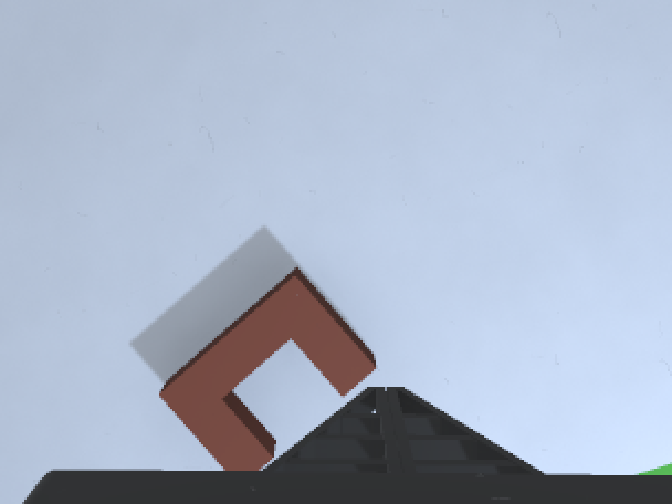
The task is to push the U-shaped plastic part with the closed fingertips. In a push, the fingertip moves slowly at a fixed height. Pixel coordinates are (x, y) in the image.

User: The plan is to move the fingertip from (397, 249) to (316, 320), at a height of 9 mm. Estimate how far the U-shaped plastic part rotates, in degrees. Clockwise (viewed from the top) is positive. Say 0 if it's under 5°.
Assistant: 0
